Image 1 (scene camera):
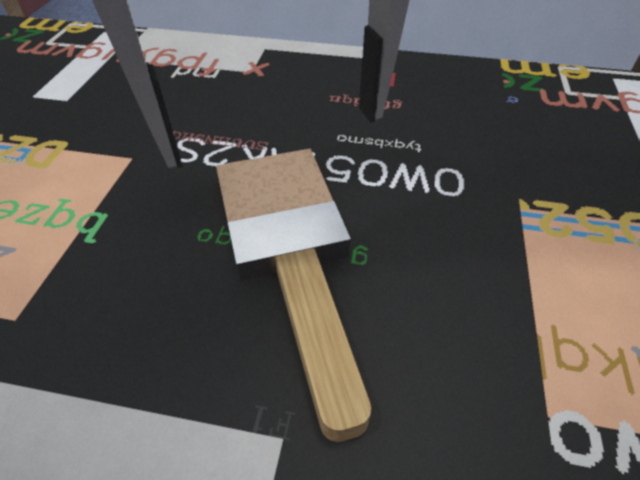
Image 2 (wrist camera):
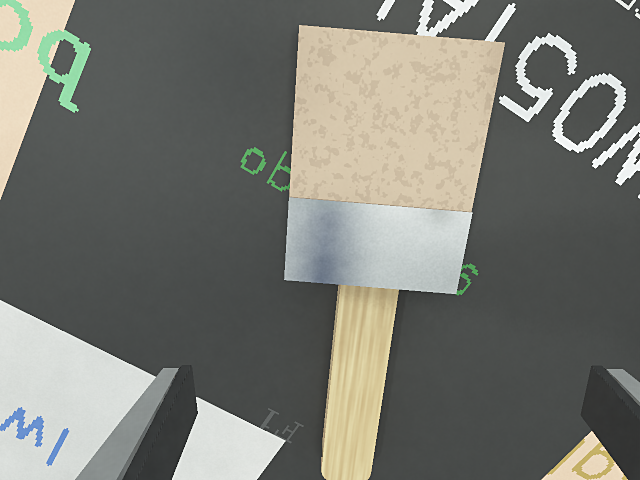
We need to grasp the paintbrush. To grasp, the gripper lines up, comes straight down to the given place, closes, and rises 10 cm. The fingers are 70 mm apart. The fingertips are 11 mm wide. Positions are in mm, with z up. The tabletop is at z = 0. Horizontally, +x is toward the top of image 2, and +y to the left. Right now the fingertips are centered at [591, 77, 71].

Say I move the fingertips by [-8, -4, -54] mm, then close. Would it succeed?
No

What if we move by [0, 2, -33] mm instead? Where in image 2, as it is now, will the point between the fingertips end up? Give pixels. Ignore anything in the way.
[366, 303]

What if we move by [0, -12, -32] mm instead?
[420, 306]
